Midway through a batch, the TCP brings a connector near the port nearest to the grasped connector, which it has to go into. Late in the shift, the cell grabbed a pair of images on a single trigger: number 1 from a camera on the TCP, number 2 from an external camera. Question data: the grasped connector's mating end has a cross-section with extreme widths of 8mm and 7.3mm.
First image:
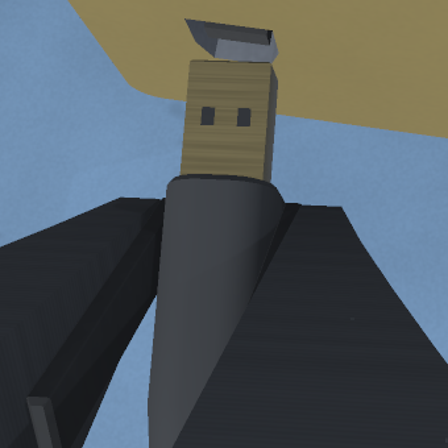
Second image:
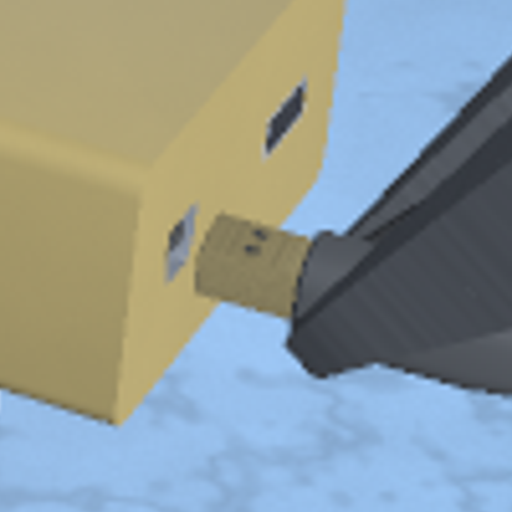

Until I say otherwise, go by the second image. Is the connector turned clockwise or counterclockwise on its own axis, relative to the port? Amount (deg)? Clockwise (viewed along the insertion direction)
counterclockwise, 1°
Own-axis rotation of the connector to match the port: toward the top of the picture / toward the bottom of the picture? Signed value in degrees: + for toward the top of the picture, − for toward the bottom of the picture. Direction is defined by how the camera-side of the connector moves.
1
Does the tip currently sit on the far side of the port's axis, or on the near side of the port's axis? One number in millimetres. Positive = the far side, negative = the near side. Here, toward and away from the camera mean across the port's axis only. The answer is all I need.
1.0
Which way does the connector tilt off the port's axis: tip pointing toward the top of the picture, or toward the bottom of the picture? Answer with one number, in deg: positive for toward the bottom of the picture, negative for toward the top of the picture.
1
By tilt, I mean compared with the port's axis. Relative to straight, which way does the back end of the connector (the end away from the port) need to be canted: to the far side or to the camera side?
Camera side
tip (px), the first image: (238, 74)
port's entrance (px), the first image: (235, 43)
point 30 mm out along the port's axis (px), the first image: (177, 336)
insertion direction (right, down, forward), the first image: [0.16, -0.97, 0.15]
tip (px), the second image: (204, 255)
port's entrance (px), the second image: (180, 245)
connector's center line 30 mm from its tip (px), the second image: (454, 326)
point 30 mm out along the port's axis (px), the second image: (423, 320)
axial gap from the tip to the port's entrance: 2.9 mm
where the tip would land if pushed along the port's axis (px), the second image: (181, 248)
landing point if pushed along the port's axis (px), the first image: (243, 48)
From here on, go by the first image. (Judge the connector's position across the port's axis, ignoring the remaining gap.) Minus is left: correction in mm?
-0.8 mm
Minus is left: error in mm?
0.8 mm
